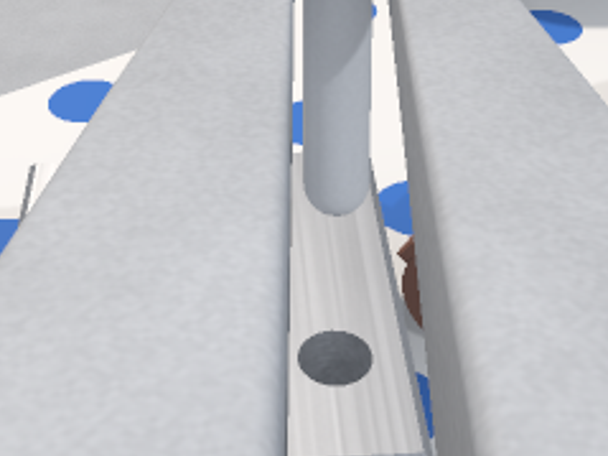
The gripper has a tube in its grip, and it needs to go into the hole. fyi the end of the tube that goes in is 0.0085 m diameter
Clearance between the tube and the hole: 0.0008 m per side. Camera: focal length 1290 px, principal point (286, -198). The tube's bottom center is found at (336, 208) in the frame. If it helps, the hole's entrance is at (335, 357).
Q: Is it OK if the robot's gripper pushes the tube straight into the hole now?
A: Yes. It's lined up and straight, so push it straight in.
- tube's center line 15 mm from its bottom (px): (336, 107)
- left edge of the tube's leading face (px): (321, 208)
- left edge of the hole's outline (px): (297, 356)
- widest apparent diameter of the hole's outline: 75 px
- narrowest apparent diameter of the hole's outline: 55 px
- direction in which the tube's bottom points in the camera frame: [0.01, 0.94, 0.33]
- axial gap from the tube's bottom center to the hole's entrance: 23.4 mm
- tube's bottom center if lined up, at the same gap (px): (336, 211)
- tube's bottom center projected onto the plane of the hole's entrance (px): (335, 354)
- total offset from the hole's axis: 0.6 mm
